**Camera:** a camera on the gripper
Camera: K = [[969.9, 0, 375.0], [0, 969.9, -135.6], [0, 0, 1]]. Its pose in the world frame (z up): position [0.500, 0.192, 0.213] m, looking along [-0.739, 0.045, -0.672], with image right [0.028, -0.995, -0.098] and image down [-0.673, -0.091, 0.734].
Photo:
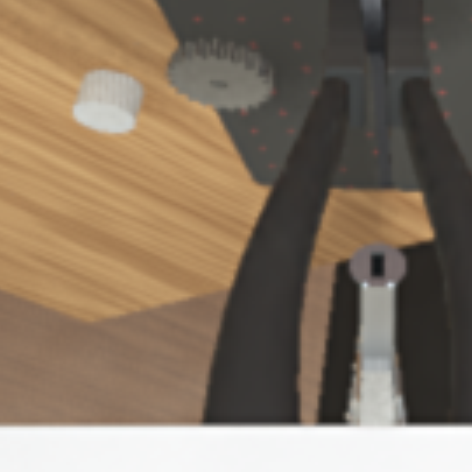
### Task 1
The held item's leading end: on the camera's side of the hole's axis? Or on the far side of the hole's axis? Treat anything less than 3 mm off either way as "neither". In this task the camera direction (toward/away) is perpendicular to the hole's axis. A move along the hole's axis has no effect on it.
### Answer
Camera's side
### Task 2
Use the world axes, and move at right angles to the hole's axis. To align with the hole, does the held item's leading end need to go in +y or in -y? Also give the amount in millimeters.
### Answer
+y, 2.0 mm
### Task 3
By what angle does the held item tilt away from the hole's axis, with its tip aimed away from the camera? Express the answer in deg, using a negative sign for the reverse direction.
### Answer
-8
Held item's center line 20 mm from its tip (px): (380, 97)
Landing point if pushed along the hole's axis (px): (386, 279)
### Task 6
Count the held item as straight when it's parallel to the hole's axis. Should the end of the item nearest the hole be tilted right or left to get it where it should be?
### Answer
left
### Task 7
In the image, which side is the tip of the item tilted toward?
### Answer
Right
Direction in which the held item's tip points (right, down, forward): [0.06, 0.96, 0.26]
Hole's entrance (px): (377, 264)
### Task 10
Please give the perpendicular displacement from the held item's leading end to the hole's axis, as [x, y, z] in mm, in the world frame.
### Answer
[-1.7, 2.0, -3.4]
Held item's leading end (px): (386, 187)
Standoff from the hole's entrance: 24.8 mm
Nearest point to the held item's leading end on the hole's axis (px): (378, 173)
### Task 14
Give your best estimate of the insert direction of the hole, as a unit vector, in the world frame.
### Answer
[-0.91, -0.07, 0.40]
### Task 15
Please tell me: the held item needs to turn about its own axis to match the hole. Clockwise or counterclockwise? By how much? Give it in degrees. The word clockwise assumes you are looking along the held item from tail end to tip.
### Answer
Can't tell exactly from this view: probably between 17° clockwise and 20° counterclockwise. A closer look or another angle would help.
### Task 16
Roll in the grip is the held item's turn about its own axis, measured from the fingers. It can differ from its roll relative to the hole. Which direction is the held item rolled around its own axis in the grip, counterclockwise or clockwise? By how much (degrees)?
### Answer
Hard to tell from this view: probably between 20° clockwise and 17° counterclockwise. A closer look or another angle would help.
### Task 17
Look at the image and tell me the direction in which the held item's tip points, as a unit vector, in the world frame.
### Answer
[-0.84, -0.14, 0.52]
